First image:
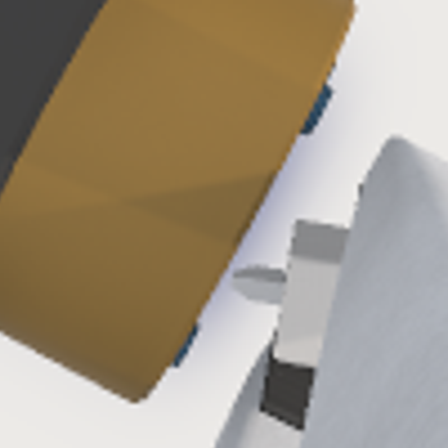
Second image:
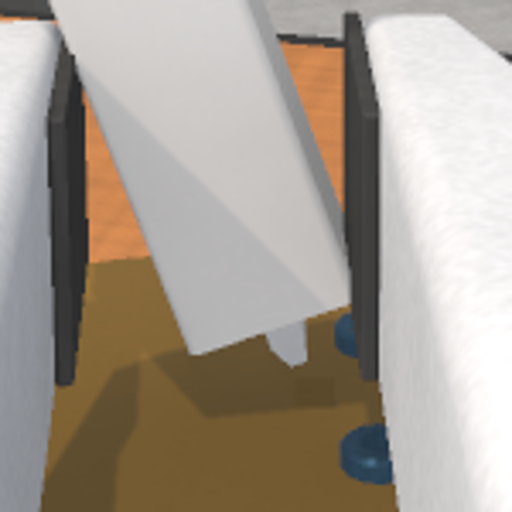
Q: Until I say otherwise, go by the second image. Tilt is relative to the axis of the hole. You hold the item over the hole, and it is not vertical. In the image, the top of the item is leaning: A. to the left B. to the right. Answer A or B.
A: A
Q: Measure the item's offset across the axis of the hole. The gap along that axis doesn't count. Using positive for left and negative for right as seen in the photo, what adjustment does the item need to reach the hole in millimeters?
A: -1.1 mm
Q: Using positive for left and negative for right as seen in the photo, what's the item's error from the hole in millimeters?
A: +1.1 mm
